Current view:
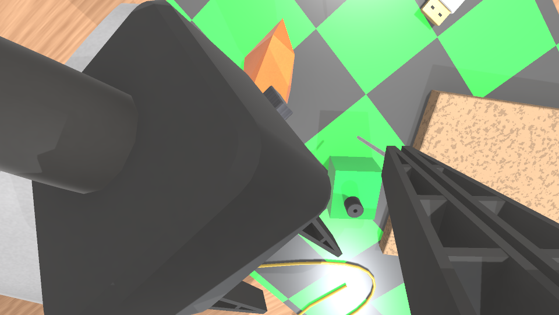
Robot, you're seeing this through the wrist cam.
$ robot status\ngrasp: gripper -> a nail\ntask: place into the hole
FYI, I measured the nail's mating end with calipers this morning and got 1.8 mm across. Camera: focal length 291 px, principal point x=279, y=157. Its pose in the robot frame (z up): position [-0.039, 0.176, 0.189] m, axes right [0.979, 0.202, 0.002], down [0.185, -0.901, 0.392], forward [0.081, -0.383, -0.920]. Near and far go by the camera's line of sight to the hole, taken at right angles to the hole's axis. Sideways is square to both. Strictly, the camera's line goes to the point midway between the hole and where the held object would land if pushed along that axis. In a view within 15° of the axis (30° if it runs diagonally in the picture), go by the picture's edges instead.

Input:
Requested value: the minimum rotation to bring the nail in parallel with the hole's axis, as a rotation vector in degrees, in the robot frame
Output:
[7, -2, 0]

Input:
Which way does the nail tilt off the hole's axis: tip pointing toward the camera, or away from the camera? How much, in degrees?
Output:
away, 4 deg

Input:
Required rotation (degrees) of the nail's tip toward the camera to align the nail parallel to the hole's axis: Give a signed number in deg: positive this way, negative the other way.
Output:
4

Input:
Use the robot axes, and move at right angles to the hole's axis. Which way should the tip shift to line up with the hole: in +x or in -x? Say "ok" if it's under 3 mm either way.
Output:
+x

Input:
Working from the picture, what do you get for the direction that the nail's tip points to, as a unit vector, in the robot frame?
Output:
[-0.04, -0.13, -0.99]

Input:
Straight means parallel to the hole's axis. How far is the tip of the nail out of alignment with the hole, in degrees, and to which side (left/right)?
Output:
7 degrees, left

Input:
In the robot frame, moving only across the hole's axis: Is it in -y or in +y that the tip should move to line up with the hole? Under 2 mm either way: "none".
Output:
-y

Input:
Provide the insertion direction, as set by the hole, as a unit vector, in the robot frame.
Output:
[0.00, 0.00, -1.00]

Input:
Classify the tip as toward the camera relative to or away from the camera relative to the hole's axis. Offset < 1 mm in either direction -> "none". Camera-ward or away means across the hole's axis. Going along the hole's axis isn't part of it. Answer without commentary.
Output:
toward

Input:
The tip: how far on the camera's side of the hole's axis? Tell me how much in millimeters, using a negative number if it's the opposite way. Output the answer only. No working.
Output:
47.9
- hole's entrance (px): x=355, y=211
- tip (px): x=356, y=136
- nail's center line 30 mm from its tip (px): x=378, y=150
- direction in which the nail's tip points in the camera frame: [-0.07, -0.28, 0.96]
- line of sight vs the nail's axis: 22 deg
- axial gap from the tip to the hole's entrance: 6.7 mm
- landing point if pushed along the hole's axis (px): x=353, y=132
